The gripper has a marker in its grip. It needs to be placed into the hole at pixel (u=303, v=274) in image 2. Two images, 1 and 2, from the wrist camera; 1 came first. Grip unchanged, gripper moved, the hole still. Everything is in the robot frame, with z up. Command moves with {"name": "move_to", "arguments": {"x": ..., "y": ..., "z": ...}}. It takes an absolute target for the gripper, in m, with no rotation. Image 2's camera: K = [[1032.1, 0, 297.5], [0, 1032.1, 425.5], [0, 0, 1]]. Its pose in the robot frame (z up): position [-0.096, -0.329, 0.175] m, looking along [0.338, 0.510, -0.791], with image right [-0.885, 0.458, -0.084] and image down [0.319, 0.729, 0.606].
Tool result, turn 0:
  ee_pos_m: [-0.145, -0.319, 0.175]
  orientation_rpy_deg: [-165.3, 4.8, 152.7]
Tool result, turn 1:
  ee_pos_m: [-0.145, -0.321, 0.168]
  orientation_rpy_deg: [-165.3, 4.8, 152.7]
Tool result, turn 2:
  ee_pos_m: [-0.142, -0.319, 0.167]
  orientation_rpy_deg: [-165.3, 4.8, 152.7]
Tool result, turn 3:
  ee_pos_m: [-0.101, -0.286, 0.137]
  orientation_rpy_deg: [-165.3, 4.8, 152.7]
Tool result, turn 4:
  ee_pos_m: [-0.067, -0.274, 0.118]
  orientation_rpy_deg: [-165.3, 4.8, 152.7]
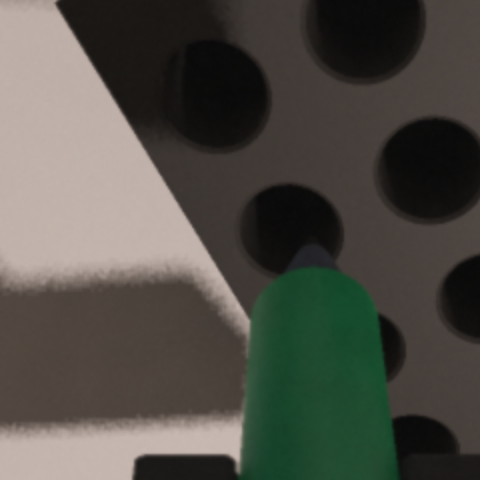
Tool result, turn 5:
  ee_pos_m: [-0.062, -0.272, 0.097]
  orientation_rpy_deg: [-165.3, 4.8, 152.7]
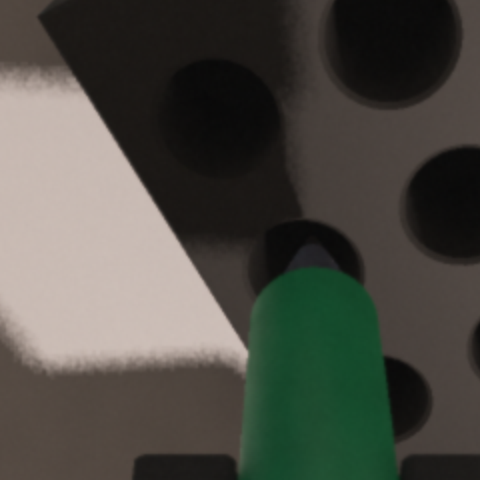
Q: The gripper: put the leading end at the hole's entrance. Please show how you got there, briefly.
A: Now at [-0.062, -0.272, 0.097]
Move by [0.005, 0.007, -0.005]
x: -0.062 + 0.005 = -0.057
y: -0.272 + 0.007 = -0.265
z: 0.097 - 0.005 = 0.092
Answer: {"name": "move_to", "arguments": {"x": -0.057, "y": -0.265, "z": 0.092}}

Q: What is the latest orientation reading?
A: [-165.3, 4.8, 152.7]

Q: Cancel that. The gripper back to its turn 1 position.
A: {"name": "move_to", "arguments": {"x": -0.145, "y": -0.321, "z": 0.168}}
